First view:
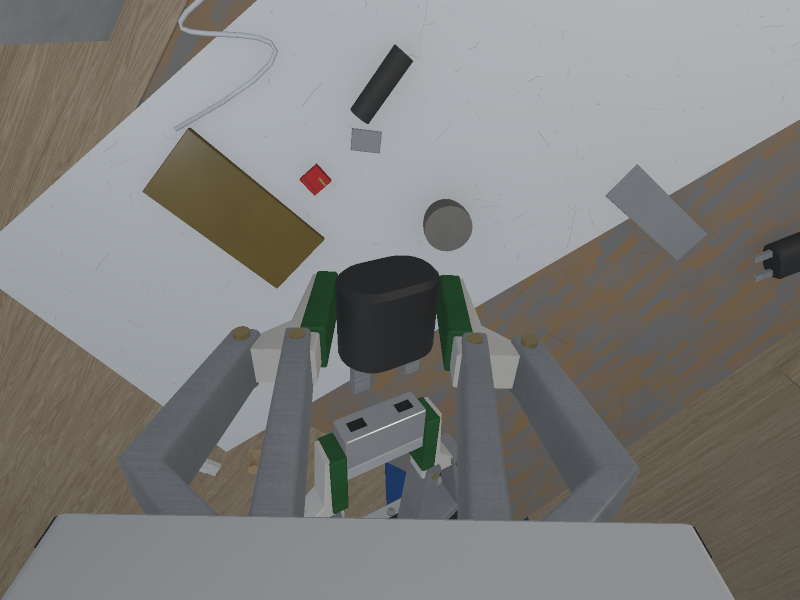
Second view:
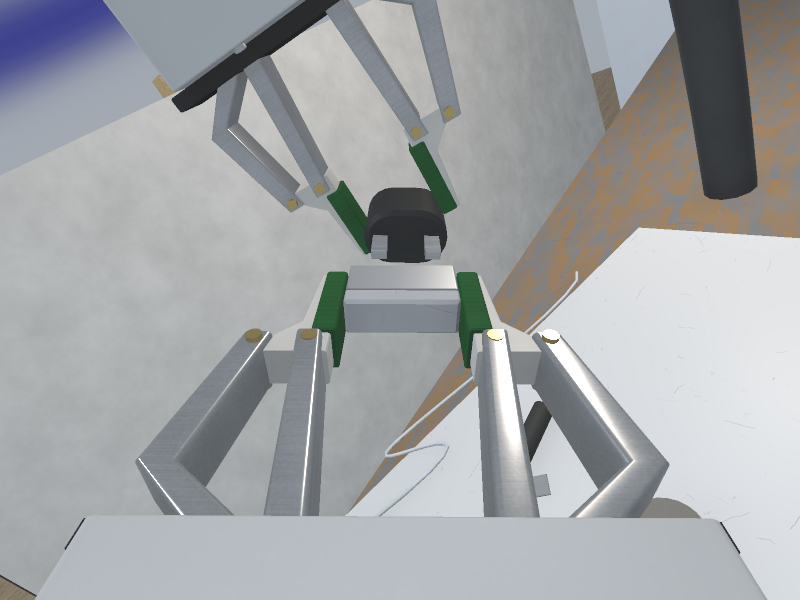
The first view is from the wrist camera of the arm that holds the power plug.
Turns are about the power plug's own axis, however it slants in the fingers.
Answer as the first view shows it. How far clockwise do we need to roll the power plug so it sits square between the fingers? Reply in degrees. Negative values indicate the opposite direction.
30
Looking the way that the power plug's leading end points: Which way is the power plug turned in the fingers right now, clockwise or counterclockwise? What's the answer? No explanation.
Counterclockwise
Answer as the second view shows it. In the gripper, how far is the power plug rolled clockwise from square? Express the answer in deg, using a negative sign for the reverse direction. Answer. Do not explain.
30
